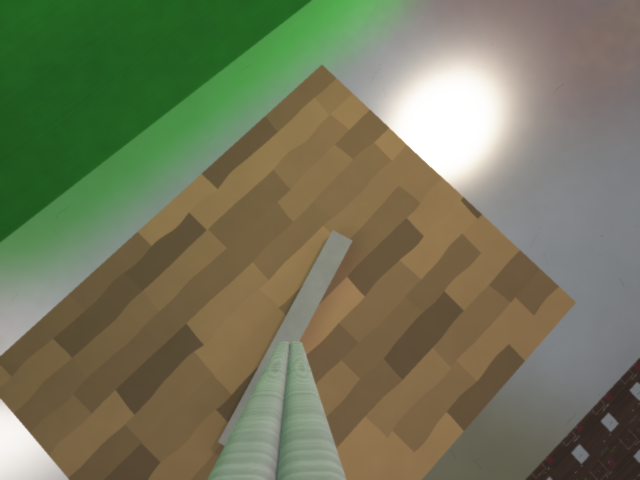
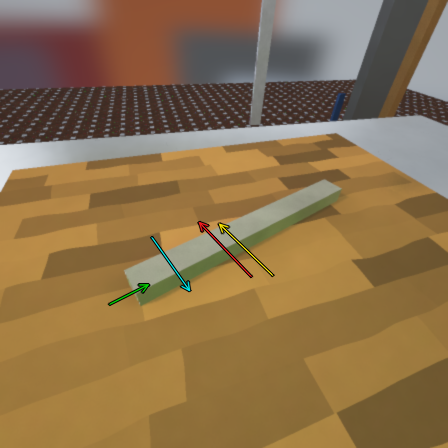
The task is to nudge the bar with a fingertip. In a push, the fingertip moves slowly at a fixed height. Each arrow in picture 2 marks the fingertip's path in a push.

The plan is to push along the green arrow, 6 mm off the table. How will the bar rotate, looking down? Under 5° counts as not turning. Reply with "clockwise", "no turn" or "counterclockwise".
no turn
